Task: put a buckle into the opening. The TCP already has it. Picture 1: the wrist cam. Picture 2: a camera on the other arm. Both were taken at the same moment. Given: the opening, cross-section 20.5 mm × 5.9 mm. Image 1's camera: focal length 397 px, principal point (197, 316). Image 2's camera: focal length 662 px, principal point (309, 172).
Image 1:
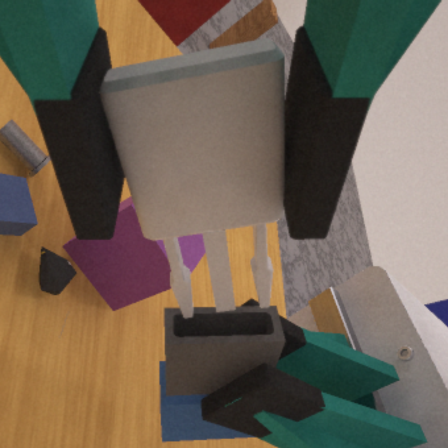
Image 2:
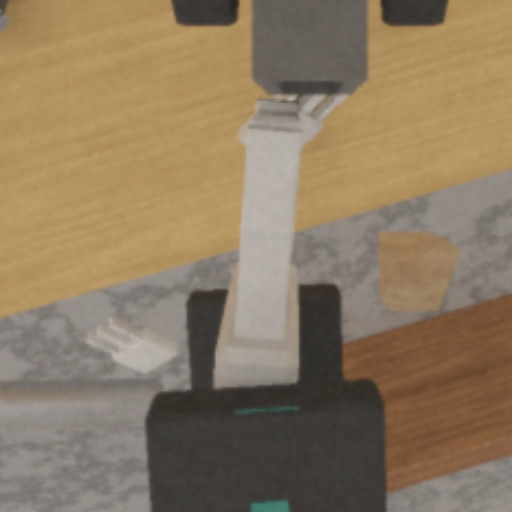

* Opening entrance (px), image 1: (223, 324)
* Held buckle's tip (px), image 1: (225, 304)
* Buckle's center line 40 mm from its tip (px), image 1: (192, 92)
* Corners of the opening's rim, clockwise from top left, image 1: (172, 314), (270, 311), (275, 334), (173, 337)
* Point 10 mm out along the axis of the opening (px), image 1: (228, 290)
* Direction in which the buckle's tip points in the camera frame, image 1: [0.16, 0.68, 0.72]
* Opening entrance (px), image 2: (309, 89)
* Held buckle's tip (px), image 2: (277, 113)
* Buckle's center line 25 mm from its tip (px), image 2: (259, 340)
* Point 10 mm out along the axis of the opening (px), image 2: (309, 189)
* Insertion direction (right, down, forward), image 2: [0.00, -1.00, -0.06]
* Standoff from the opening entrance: 2.4 mm
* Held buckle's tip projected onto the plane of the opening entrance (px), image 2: (277, 88)
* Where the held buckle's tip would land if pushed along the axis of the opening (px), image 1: (224, 312)
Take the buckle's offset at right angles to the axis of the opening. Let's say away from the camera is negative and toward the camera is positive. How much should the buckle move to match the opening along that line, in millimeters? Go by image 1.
+3.3 mm
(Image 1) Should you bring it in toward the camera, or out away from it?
In toward the camera
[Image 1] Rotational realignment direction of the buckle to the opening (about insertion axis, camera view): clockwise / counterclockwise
counterclockwise
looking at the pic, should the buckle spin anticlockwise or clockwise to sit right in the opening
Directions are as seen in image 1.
anticlockwise
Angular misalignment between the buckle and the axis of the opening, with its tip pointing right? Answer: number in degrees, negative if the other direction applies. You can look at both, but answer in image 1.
+12
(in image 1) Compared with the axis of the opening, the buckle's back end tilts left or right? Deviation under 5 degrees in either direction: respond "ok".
Left
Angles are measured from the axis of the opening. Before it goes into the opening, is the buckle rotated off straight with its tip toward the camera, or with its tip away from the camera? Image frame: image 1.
It's rotated with its tip toward the camera.
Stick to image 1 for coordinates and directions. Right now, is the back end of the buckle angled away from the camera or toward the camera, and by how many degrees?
Away from the camera, 2 degrees
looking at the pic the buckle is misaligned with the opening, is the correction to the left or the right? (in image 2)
to the right
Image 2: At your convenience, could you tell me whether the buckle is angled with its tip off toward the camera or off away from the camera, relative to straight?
Toward
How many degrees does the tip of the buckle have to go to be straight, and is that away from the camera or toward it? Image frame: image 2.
12°, away from the camera
